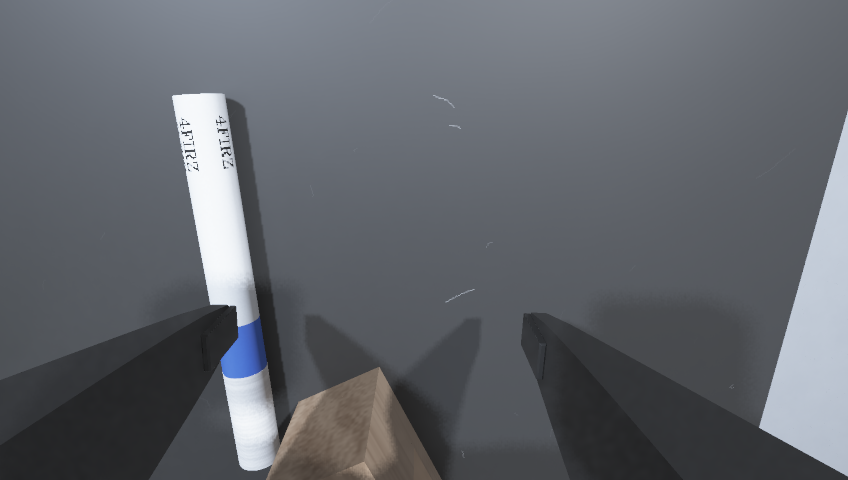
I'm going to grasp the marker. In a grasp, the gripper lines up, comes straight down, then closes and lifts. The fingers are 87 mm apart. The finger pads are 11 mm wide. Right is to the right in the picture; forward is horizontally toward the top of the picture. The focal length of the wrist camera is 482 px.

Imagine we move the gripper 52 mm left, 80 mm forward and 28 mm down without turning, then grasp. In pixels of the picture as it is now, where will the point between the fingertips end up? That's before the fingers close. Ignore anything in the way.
(218, 58)

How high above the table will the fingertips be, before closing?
10 mm

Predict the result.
The fingers miss it, and close on air.

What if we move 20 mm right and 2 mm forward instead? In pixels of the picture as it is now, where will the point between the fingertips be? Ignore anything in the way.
(444, 319)

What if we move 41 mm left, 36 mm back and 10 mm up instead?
(246, 449)

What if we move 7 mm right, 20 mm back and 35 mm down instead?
(406, 332)

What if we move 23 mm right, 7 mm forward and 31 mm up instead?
(463, 351)

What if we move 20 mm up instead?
(374, 357)
